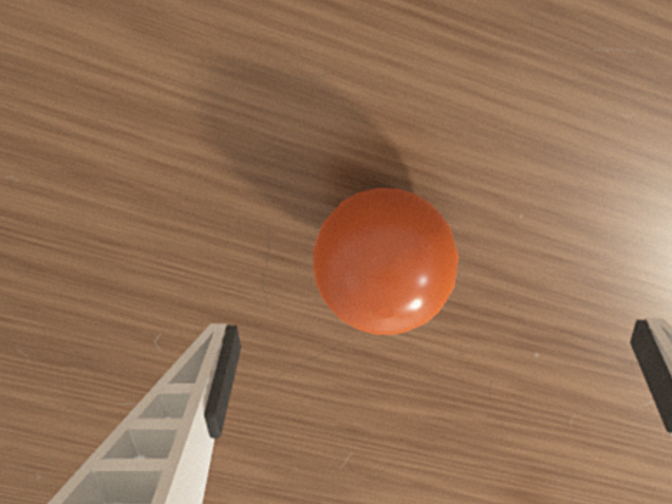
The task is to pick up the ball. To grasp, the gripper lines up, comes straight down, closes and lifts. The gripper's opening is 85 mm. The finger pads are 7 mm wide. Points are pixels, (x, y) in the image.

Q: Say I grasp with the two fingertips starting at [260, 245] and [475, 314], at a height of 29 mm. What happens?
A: It's held firmly, and lifts cleanly.
